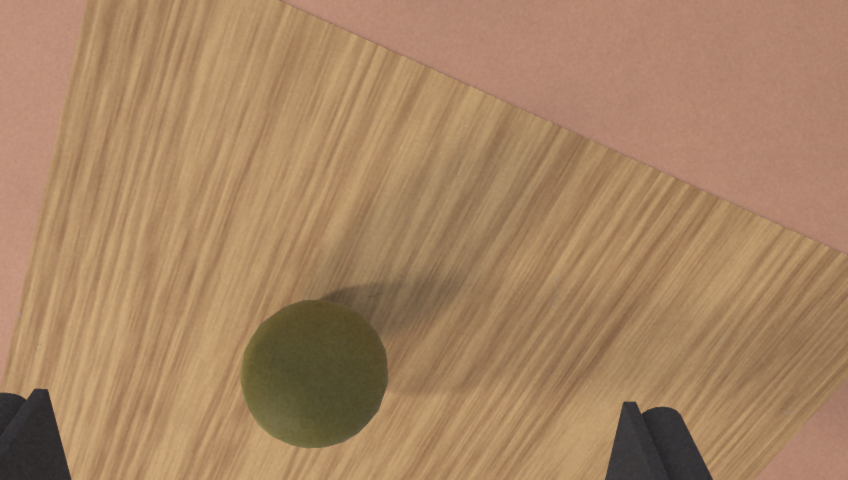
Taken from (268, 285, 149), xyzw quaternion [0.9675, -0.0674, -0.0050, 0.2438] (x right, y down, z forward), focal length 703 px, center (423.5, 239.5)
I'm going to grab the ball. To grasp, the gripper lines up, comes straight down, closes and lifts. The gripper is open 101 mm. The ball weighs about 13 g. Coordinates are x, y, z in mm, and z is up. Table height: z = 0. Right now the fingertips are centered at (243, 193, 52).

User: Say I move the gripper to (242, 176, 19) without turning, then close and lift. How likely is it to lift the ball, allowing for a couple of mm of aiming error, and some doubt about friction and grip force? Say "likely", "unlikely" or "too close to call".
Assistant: likely

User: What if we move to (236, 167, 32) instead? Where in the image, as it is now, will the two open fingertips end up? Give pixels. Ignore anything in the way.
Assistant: (114, 462) and (560, 469)

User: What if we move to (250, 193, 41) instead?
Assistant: (125, 392) and (634, 403)

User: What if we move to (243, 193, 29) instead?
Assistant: (110, 357) and (582, 369)
